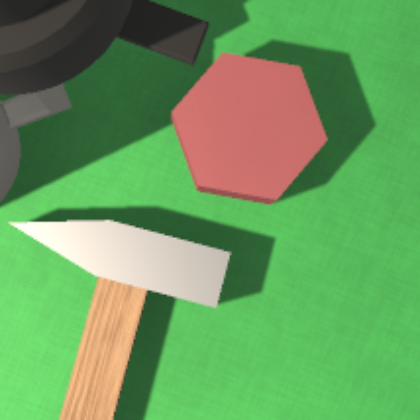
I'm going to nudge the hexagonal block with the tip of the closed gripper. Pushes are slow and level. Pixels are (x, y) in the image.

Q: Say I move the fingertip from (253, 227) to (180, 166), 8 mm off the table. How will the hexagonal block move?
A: It slides, and turns clockwise by about 20° (seen from above).
